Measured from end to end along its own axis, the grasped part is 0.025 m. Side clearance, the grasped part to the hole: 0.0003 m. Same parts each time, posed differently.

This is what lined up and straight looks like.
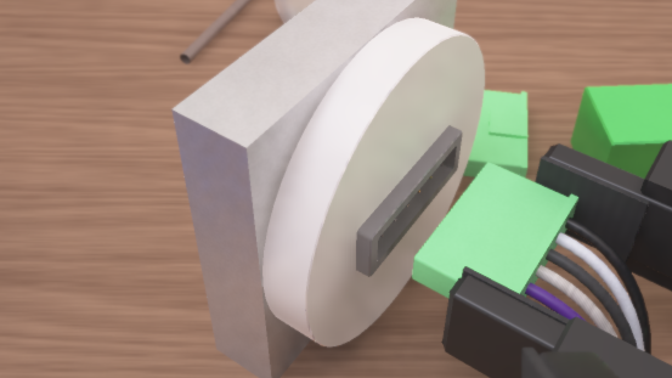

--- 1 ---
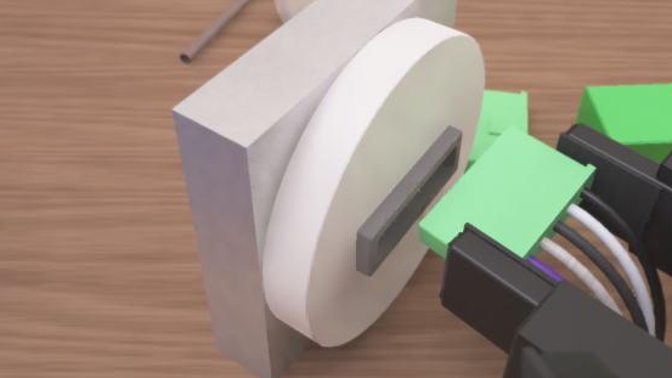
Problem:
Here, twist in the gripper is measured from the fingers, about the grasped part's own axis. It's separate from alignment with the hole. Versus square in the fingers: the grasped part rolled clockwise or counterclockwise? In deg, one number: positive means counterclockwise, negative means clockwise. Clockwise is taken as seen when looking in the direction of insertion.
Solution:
+12
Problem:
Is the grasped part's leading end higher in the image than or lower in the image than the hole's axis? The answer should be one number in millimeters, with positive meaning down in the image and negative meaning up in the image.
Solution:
-9.8
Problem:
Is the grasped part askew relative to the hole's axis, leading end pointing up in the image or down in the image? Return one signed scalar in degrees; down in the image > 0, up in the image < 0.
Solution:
-7
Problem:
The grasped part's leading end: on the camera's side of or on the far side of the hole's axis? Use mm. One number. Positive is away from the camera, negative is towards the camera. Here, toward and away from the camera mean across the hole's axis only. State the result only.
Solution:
+2.9
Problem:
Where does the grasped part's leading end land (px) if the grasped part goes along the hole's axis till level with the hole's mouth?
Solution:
[437, 168]

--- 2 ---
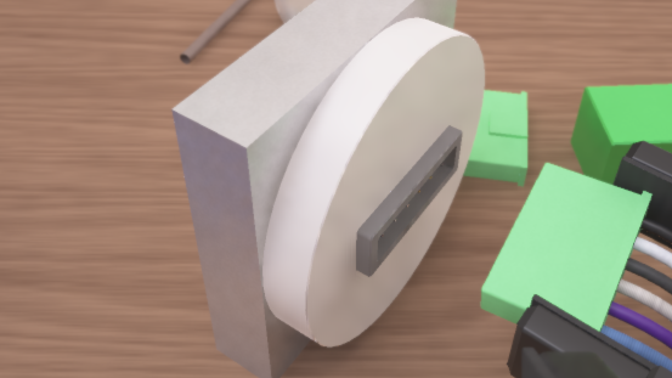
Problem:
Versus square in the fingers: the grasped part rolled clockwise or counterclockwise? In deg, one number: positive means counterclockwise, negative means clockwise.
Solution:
0
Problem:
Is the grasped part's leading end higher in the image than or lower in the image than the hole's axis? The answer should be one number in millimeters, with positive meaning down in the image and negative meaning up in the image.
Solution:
-3.4
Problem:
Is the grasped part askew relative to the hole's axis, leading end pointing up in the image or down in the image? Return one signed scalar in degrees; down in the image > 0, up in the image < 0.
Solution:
+4
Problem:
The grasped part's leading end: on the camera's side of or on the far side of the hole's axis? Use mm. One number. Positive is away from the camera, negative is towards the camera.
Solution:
-10.6
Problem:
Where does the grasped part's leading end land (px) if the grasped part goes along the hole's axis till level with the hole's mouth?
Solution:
[413, 182]

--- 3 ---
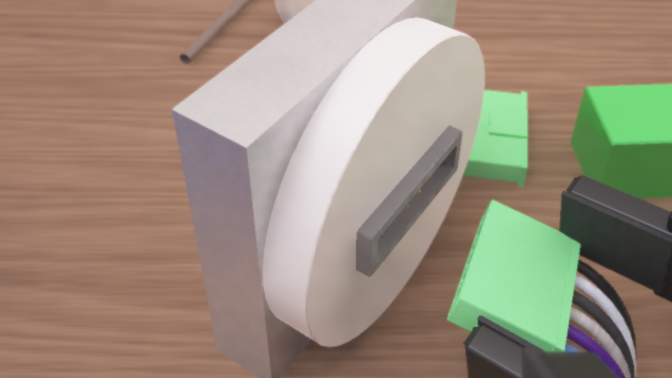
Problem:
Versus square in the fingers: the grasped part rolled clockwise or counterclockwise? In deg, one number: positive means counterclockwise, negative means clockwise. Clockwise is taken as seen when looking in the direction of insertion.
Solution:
-23
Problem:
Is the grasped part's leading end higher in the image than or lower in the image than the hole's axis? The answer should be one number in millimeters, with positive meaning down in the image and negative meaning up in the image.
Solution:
+6.3
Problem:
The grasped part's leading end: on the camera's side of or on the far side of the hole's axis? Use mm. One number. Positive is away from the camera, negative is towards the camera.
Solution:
-1.8
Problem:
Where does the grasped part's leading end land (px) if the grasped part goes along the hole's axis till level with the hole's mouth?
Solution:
[406, 222]

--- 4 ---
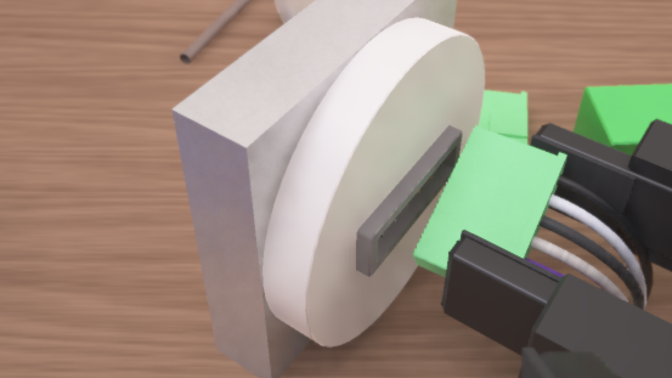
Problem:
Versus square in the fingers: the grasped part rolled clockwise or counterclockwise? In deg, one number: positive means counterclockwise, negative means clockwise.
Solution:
+24
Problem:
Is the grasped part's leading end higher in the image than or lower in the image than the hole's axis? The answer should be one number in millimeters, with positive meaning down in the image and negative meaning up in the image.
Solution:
-4.8
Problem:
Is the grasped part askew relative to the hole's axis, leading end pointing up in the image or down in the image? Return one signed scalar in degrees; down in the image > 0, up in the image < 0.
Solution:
+3
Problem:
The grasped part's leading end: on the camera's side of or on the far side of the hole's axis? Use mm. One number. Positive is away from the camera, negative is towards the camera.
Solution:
+4.1
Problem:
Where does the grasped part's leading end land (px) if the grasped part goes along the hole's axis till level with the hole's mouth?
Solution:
[431, 186]

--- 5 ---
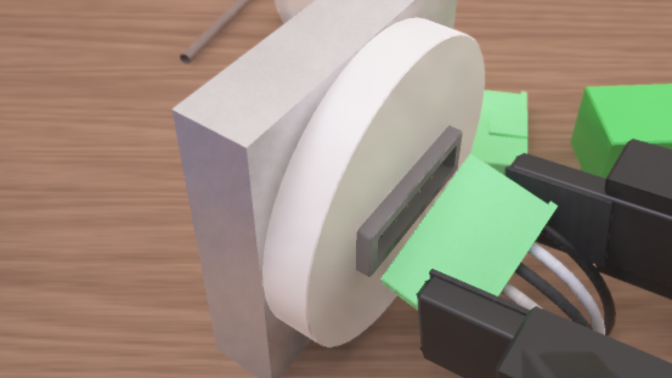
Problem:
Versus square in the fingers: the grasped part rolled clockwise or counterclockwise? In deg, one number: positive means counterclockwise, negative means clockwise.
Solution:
+26
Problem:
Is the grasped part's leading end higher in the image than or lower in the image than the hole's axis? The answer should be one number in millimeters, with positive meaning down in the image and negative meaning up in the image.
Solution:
+3.0
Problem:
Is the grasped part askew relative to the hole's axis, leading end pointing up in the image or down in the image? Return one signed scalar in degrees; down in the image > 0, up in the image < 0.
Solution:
-9
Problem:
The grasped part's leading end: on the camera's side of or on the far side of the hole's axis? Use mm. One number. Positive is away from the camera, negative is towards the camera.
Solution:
-2.8
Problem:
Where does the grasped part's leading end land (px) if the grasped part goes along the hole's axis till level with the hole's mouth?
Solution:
[410, 210]

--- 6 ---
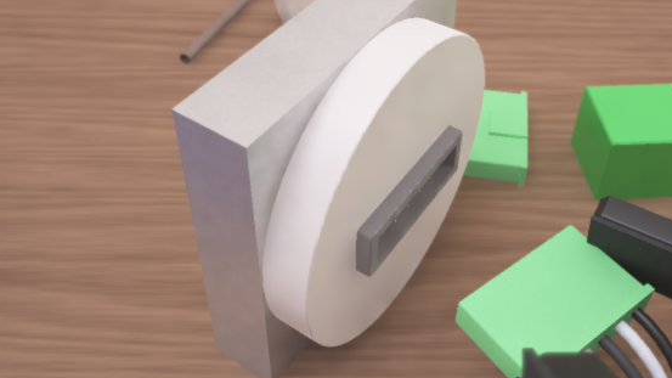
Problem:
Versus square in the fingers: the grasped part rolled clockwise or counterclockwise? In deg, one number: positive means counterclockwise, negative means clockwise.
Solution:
-14
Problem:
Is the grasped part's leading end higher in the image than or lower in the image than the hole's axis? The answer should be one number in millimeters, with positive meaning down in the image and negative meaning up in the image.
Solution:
+5.1
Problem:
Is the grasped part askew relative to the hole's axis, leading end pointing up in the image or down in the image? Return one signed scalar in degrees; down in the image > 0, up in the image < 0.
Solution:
-16
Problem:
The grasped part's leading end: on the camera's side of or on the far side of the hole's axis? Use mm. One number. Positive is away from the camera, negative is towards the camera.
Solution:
+3.8
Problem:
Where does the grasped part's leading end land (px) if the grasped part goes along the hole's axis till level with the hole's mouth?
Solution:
[414, 220]

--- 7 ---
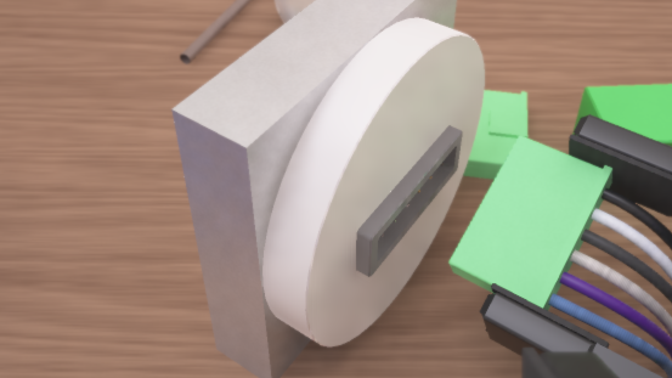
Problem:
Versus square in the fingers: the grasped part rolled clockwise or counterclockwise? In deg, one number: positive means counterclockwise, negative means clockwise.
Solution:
0
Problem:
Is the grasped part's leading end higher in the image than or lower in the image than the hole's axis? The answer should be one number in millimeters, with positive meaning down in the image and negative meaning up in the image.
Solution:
-7.2
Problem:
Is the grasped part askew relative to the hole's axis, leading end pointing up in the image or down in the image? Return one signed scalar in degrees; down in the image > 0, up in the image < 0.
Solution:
0
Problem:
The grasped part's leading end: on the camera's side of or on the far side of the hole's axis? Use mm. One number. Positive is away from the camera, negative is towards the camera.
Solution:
+6.4
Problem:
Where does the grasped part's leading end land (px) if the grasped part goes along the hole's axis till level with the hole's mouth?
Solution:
[437, 179]
